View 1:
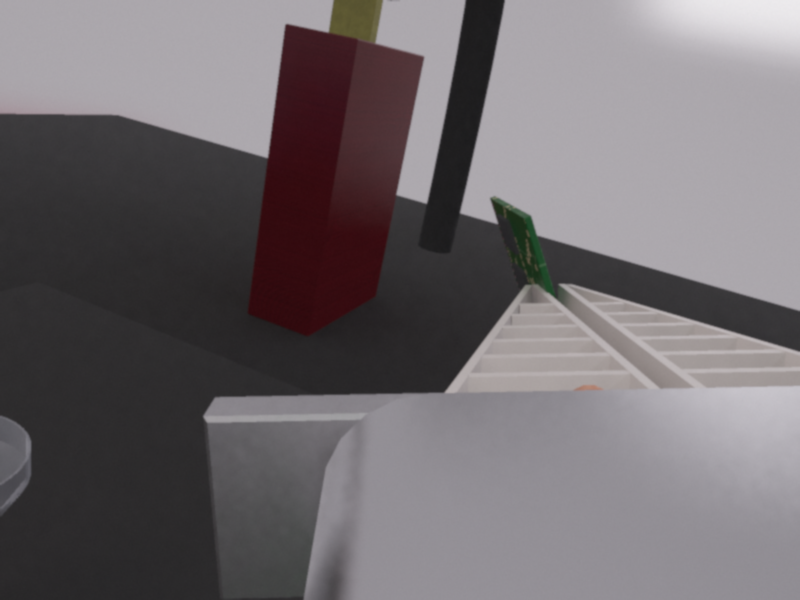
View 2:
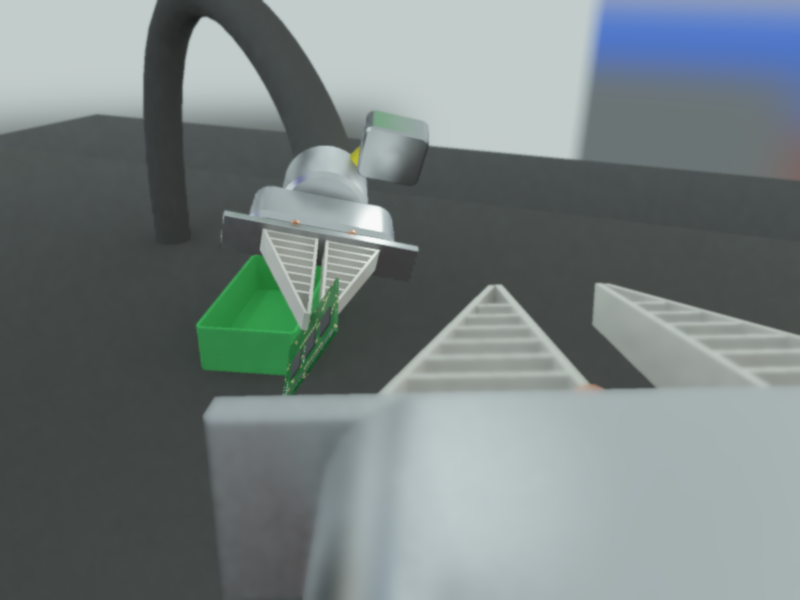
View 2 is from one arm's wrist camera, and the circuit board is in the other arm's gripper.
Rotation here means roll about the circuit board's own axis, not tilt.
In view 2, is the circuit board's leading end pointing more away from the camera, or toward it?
toward
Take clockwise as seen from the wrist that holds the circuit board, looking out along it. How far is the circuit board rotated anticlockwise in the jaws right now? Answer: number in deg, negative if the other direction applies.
19.1
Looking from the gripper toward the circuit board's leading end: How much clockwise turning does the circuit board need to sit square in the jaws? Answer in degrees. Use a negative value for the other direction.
19.1
